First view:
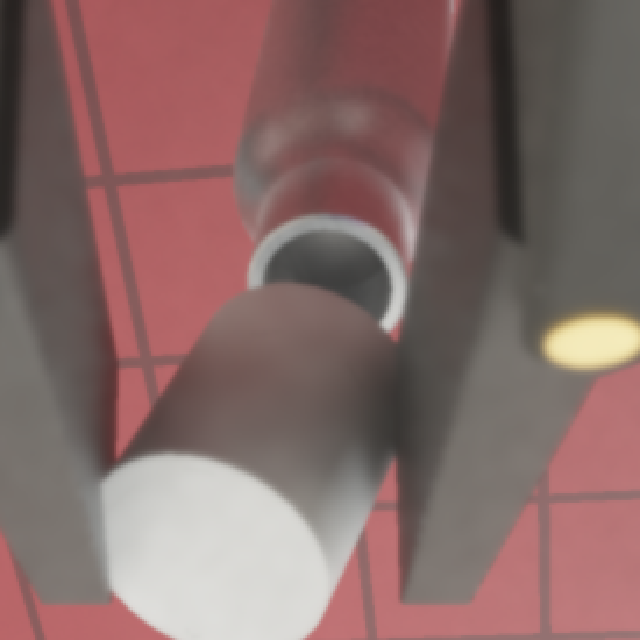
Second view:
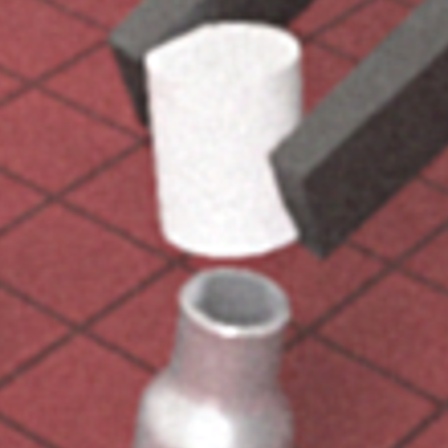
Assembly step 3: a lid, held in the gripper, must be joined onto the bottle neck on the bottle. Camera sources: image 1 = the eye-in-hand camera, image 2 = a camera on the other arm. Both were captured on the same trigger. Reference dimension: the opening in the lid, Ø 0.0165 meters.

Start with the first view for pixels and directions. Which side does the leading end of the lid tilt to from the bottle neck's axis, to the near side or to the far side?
near side
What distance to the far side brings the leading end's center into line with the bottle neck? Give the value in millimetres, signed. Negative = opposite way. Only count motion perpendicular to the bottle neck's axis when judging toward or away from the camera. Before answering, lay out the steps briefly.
The first view: leading end at (305, 381), bottle neck at (326, 289)
The second view: leading end at (235, 222), bottle neck at (235, 299)
Let g be the gap along the axis, d the offset away from the first view's camera, and s the offset to the right in the first view
s ≈ -0.8 mm
In the first view it looks 7.9 mm out along the axis: 0.5 g + 0.86 d = 7.9
In the second view it looks 10.2 mm out along the axis: 0.81 g - 0.43 d - 0.39 s = 10.2
Solving: g = 13.1 mm, d = 1.6 mm
Final answer: -1.6
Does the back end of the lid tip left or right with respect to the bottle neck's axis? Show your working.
Leading end at (305, 381)
20 mm back along its center line: (226, 524)
If it were straight, that would be at (286, 525)
The difference has a component of 60.1 px left
At about 12.92 px/mm, that's 60.1 / 12.92 = 4.7 mm
Its back end leans asin(4.7 / 20) = 14° that way, so its leading end points right
Final answer: left
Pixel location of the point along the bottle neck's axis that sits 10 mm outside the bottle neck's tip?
(319, 348)
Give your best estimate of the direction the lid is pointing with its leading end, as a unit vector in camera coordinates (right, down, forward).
[0.33, -0.67, 0.67]
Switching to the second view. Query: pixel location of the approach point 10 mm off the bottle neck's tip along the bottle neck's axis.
(245, 240)
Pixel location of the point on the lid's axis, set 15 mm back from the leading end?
(227, 120)
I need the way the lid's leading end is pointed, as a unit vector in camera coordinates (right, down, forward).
[0.13, 0.91, 0.40]
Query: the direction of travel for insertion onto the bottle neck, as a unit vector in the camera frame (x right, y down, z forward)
[-0.06, 0.84, 0.54]
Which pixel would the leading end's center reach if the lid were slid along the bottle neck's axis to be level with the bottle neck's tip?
(223, 300)
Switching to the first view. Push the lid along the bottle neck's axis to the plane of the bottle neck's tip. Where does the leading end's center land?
(316, 303)
